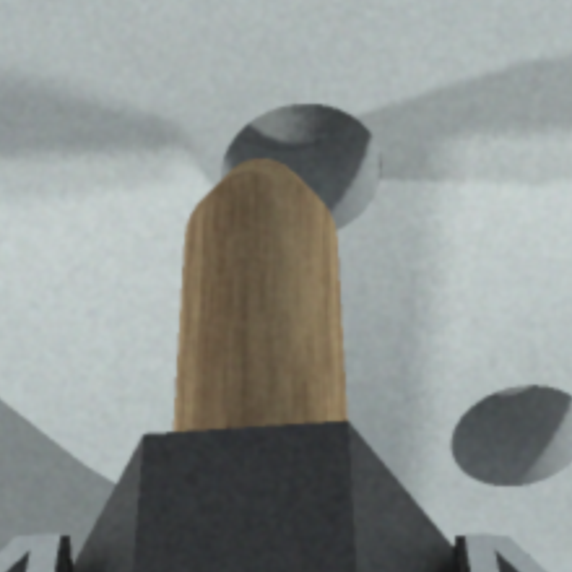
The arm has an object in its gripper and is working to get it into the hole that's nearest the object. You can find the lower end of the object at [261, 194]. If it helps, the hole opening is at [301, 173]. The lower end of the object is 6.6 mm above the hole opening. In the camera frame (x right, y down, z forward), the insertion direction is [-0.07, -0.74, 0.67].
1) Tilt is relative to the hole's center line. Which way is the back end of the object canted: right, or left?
It's canted left.
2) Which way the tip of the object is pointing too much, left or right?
It points too much to the right.
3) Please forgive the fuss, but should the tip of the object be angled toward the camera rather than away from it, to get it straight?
Yes
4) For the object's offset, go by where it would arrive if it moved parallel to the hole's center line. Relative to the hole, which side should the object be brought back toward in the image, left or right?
Right
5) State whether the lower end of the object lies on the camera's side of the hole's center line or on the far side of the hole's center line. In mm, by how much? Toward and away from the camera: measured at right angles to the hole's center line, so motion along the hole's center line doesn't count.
camera's side, 3 mm
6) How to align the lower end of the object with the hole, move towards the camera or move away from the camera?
away
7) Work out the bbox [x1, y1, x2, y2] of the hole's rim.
[220, 103, 381, 239]
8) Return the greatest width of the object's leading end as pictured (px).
81 px
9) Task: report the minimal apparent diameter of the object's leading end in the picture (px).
71 px
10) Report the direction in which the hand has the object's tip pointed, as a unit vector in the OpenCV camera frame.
[0.00, -0.68, 0.73]
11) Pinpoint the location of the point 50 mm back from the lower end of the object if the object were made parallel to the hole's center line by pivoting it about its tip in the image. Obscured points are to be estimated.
[302, 537]
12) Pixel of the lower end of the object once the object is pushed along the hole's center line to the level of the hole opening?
[256, 158]
